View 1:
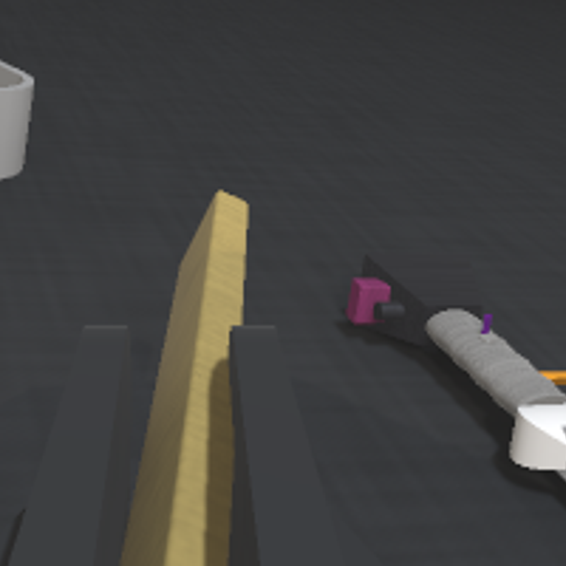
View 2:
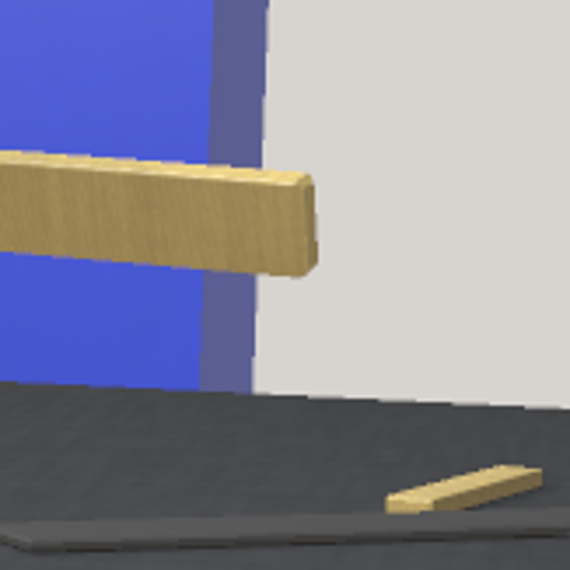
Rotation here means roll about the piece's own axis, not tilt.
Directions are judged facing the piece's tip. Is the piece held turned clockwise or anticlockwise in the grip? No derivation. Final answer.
Anticlockwise
